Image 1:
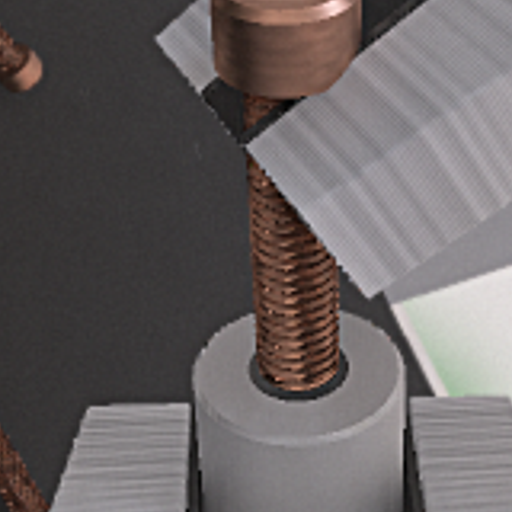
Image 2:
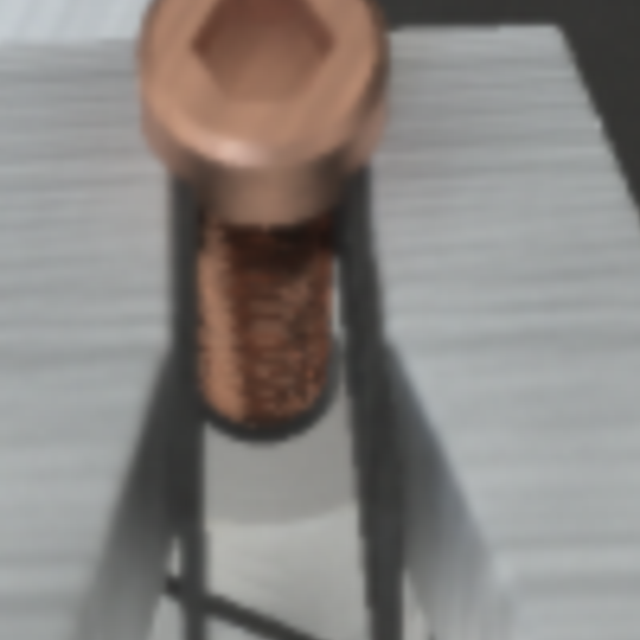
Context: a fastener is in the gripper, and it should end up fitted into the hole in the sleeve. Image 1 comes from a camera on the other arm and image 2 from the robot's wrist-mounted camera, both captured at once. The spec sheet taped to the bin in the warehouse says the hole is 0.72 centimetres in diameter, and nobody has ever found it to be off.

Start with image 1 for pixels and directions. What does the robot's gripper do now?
It's lined up and straight, so guide it straight in.
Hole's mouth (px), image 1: [298, 367]
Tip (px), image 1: [298, 366]
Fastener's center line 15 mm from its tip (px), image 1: [292, 192]
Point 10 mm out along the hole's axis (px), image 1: [294, 255]
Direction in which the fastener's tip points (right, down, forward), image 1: [0.03, 0.83, 0.56]
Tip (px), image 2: [261, 364]
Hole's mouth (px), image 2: [261, 365]
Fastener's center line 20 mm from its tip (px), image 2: [262, 169]
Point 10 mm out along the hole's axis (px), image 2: [262, 274]
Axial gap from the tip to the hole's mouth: 0.2 mm
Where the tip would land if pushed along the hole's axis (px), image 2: [261, 365]
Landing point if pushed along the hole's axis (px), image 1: [298, 367]

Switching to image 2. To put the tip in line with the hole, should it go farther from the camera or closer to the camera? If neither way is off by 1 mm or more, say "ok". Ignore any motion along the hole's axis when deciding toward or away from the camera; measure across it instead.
ok
